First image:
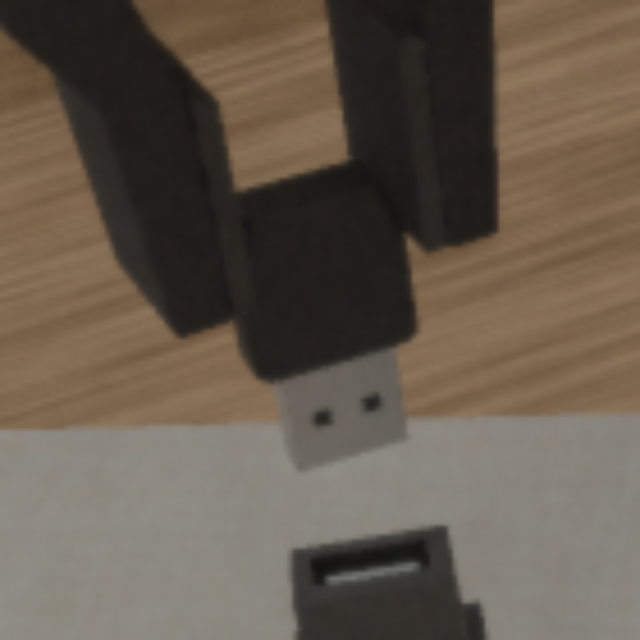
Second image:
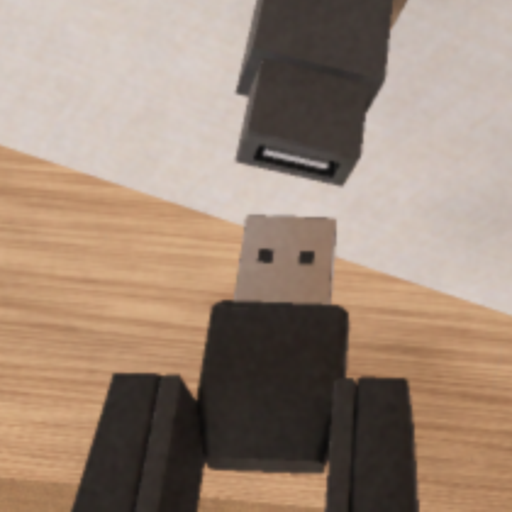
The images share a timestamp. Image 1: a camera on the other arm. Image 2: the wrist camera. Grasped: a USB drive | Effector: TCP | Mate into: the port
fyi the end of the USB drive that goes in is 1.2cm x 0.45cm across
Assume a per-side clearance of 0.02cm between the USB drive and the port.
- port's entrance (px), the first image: (370, 562)
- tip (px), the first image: (347, 445)
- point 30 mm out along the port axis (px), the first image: (315, 317)
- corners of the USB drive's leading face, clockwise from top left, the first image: (284, 451), (393, 417), (409, 440), (299, 474)
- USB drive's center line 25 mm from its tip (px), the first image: (310, 228)
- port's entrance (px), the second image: (296, 161)
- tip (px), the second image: (292, 223)
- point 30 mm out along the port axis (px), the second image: (261, 375)
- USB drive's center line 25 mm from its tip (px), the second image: (268, 425)
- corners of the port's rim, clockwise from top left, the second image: (259, 143), (341, 163), (332, 178), (252, 159)
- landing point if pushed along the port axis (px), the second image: (304, 146)
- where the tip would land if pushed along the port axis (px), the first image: (367, 536)
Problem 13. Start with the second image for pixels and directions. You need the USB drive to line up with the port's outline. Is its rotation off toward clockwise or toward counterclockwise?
It's off toward counterclockwise.
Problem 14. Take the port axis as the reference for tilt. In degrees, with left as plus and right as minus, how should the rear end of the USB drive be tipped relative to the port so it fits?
+2°
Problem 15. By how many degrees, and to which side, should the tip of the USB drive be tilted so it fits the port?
2° to the right
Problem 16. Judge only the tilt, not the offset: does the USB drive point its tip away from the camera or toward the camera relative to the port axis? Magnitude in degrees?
0 degrees
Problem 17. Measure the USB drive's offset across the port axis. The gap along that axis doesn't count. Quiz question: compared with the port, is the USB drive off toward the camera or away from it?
Toward it
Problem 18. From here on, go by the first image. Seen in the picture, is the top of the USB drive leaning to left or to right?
right
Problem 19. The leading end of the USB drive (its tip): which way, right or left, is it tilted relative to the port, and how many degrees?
Left, 2°
